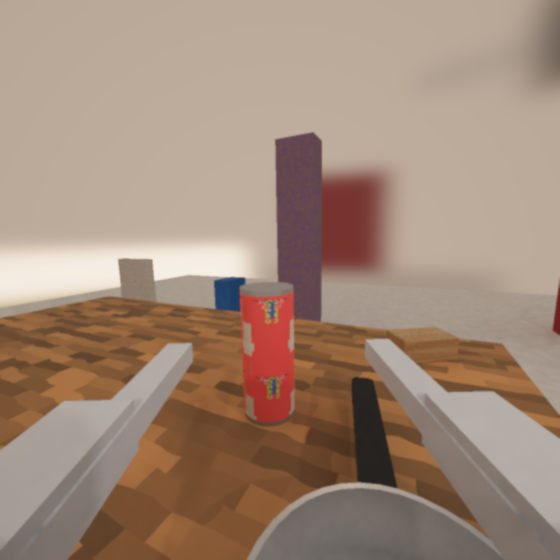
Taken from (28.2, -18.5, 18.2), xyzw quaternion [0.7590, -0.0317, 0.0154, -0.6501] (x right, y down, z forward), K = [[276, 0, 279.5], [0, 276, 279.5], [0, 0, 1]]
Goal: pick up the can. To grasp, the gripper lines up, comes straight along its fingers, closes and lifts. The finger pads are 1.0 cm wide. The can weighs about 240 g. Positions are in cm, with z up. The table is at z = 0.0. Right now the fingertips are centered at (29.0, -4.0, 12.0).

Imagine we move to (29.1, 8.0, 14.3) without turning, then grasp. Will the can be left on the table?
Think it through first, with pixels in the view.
Open fingertips: (221, 278) and (320, 276)
Their height above the table: 14.3 cm
Way in: clear.
Between the pads: nothing. They close 0.4 cm to the side of it.
Answer: Yes.

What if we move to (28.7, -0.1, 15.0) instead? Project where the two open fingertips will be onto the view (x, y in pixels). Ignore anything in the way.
(199, 286) and (341, 284)

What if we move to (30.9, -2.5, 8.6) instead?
(232, 391) and (383, 388)

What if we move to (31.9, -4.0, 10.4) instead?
(246, 375) and (413, 371)

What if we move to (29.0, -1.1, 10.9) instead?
(204, 350) and (348, 347)

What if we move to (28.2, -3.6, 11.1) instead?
(181, 365) and (348, 361)

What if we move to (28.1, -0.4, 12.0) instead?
(191, 330) and (332, 328)

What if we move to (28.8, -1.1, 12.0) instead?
(200, 333) and (346, 330)
